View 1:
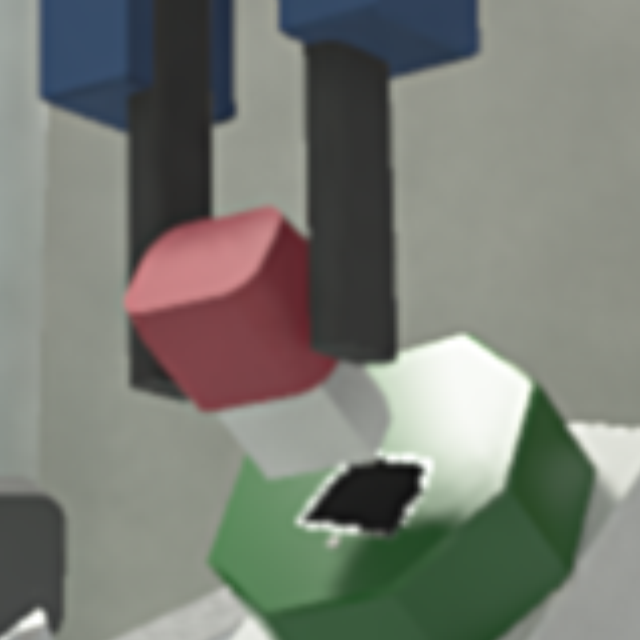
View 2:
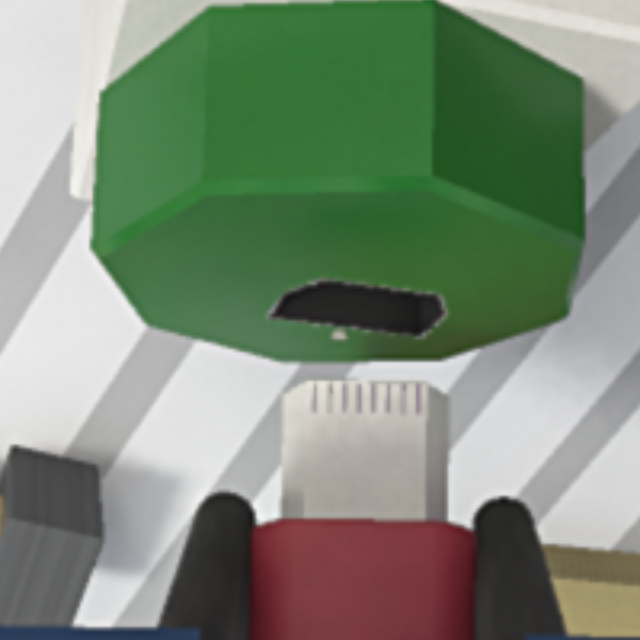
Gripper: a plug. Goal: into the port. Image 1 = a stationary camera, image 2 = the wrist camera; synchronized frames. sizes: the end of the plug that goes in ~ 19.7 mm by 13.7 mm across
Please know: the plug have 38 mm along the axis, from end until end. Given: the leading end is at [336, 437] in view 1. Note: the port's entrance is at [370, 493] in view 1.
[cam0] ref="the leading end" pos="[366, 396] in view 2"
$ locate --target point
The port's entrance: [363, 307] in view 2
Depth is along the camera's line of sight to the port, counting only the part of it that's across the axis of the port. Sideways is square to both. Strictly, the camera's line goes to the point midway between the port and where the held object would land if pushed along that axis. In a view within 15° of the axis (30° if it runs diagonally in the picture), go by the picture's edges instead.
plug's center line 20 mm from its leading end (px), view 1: [266, 345]
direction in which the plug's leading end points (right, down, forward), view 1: [0.49, 0.68, 0.54]
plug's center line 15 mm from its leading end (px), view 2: [364, 519]
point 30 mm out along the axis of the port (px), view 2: [358, 549]
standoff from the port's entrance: 12 mm
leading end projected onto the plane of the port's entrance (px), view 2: [368, 305]
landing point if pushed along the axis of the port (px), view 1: [375, 488]
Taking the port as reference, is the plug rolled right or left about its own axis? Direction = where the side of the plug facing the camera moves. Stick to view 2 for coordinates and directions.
left
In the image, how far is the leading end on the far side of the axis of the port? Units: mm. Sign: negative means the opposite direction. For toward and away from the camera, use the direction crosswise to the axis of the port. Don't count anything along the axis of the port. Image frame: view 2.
-1
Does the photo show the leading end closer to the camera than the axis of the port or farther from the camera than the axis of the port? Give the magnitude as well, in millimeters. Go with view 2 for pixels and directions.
1 mm closer
